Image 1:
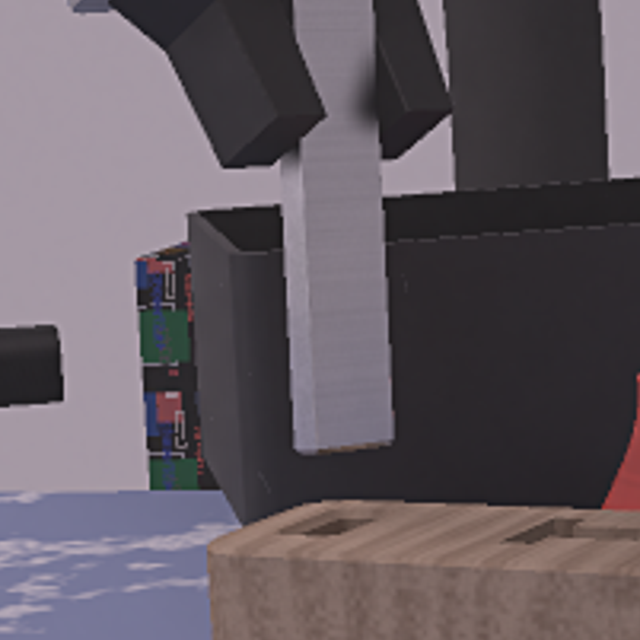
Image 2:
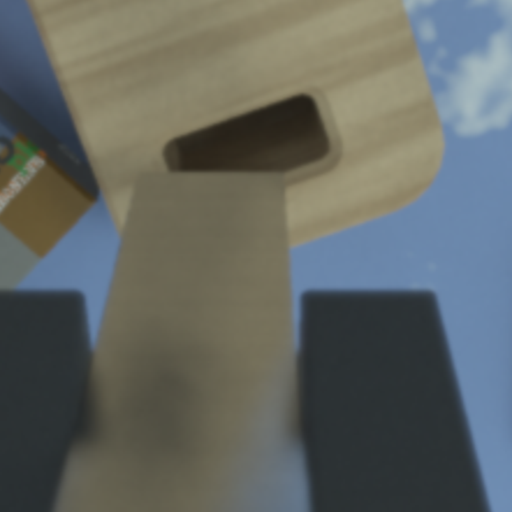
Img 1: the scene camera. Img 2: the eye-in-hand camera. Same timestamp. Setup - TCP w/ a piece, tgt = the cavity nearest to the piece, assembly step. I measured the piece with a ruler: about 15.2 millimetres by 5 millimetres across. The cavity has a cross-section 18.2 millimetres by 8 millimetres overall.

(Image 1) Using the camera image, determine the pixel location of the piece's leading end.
[344, 449]
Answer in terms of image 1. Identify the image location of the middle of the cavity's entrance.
[335, 521]
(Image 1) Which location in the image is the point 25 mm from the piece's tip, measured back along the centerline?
[336, 277]
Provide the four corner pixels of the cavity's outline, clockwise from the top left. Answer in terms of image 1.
[280, 532], [340, 509], [389, 511], [329, 534]
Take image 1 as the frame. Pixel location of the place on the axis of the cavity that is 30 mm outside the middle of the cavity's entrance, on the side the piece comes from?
[324, 315]
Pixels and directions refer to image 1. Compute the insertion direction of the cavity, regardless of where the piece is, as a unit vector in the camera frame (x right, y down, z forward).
[0.07, 0.98, 0.20]
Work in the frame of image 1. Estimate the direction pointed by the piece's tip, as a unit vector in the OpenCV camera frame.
[0.06, 0.99, 0.13]
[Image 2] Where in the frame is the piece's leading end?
[210, 193]
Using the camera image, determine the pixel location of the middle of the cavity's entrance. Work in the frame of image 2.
[247, 152]
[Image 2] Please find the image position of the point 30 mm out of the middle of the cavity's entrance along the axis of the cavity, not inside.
[264, 229]
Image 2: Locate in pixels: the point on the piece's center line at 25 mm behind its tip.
[203, 282]
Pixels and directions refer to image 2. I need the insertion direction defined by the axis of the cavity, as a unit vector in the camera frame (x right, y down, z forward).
[-0.05, -0.27, 0.96]
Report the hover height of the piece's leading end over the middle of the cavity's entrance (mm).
10
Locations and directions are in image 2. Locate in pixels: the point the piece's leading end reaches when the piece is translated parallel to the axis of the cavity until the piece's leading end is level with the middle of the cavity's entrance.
[208, 170]
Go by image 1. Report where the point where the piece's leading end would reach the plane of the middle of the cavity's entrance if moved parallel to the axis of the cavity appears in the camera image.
[348, 515]
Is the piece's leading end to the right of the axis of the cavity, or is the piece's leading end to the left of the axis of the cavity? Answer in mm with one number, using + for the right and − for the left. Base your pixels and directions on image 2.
-4
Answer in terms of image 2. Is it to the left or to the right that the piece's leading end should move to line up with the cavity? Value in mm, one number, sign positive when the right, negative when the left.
4
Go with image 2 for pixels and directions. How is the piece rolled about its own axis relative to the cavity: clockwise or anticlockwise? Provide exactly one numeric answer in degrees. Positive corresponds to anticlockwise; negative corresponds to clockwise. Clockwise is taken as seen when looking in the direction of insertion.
-19
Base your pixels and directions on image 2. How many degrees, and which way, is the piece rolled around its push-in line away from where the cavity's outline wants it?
19° clockwise.
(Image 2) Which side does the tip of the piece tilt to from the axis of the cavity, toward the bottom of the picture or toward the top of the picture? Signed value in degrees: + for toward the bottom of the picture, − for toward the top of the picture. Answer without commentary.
-3
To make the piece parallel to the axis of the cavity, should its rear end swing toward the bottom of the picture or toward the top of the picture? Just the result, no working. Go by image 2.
up
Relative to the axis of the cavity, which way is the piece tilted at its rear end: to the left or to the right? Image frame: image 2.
left
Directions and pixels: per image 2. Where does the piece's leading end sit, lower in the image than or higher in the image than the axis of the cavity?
lower
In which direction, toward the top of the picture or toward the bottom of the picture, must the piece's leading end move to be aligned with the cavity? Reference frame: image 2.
up
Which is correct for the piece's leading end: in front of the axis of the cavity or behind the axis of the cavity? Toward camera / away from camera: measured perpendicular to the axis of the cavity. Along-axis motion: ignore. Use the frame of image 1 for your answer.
behind
